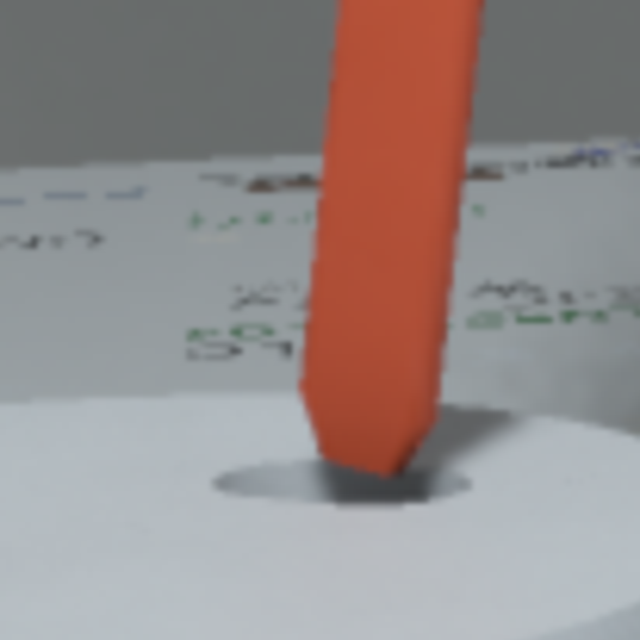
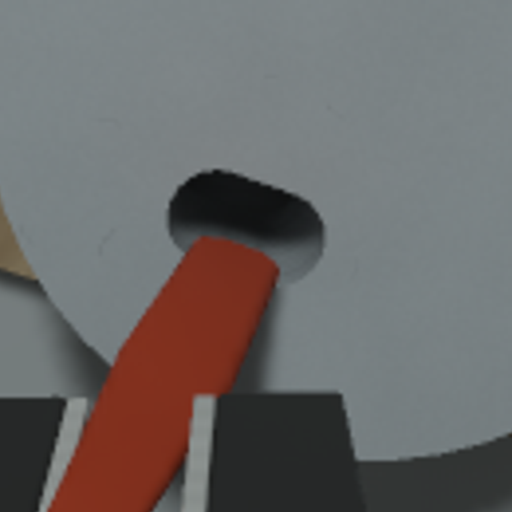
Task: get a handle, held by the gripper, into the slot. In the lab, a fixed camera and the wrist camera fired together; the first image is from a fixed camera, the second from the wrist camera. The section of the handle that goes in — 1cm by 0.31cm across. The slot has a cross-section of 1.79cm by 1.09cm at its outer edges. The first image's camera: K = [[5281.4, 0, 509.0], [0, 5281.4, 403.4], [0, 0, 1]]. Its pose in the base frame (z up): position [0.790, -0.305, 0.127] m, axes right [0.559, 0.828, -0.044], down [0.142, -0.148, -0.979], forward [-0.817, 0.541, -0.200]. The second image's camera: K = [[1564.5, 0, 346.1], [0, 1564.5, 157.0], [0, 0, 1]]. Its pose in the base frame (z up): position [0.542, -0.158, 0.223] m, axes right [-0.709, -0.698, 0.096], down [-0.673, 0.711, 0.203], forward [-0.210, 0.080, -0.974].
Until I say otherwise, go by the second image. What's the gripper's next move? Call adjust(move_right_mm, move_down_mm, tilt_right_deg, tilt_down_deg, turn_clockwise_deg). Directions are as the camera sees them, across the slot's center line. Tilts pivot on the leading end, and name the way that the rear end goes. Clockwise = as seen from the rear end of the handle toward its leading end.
adjust(0.8, -2.5, 9, 1, 2)

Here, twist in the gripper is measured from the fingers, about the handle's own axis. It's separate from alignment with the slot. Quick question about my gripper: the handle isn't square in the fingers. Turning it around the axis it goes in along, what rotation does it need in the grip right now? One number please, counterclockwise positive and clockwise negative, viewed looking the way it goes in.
20°
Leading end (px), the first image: (361, 464)
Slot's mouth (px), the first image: (341, 483)
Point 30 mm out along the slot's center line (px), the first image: (317, 18)
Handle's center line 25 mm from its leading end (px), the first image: (401, 86)
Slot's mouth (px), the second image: (246, 228)
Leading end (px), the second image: (240, 252)
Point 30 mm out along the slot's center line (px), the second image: (257, 309)
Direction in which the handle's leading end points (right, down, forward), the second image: [0.07, -0.18, 0.98]
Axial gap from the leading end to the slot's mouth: 0.0006 m
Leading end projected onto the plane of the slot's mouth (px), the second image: (240, 251)
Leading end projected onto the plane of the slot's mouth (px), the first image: (361, 474)

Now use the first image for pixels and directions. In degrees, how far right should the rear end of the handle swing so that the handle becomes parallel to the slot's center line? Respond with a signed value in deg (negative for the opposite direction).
-9
